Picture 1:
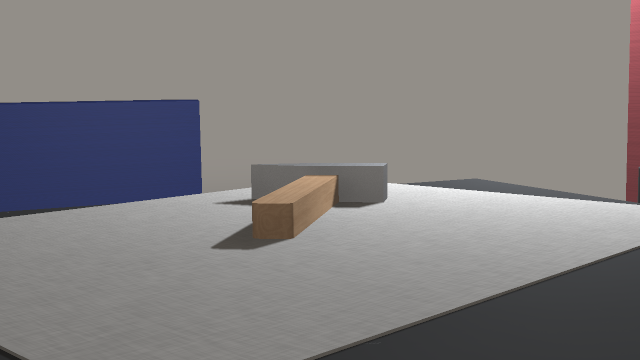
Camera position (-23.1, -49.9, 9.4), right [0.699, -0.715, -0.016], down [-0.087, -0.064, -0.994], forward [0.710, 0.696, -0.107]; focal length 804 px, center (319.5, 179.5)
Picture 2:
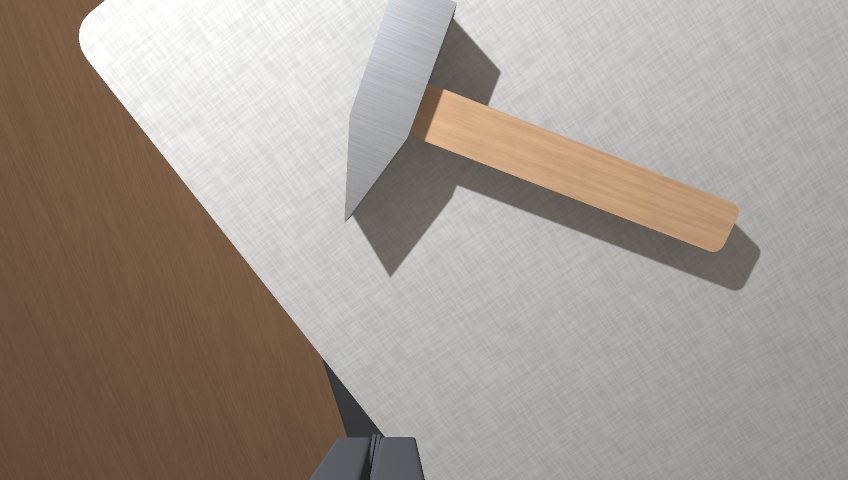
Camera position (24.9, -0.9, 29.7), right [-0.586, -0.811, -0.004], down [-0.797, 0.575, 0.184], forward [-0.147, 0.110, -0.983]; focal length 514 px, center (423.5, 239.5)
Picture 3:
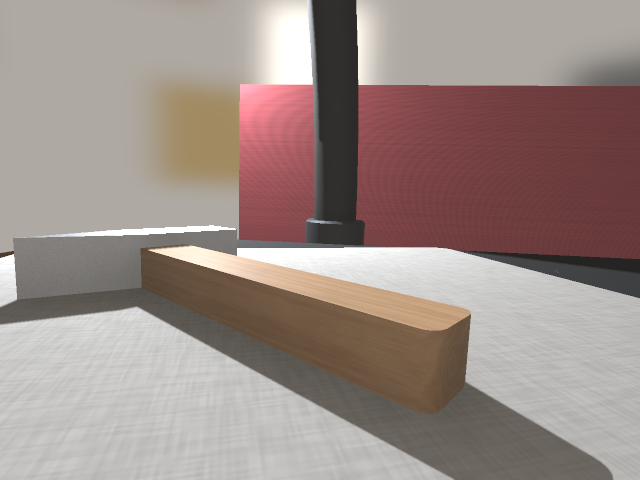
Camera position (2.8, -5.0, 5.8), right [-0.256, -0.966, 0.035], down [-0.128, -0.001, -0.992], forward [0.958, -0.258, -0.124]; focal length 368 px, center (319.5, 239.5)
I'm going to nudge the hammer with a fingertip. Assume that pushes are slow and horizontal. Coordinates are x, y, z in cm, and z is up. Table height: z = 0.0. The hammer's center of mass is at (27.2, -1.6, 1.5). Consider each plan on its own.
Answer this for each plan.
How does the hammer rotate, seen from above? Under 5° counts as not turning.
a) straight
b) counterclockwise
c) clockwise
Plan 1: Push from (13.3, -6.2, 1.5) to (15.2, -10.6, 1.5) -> b
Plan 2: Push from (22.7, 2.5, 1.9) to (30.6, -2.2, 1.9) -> c
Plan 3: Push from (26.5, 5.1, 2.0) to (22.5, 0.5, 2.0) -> b
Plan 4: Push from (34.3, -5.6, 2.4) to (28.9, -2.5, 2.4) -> a
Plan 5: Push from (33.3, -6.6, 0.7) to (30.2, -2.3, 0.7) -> b
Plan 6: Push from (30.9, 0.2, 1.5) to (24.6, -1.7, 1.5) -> b
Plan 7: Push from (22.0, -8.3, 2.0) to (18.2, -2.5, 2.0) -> c
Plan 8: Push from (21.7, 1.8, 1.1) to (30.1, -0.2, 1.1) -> c
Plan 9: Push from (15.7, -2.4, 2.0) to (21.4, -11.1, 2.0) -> b
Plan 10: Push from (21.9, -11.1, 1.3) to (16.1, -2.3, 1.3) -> c
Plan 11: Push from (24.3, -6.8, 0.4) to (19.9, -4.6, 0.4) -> c
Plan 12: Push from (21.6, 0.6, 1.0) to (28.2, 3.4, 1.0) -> c
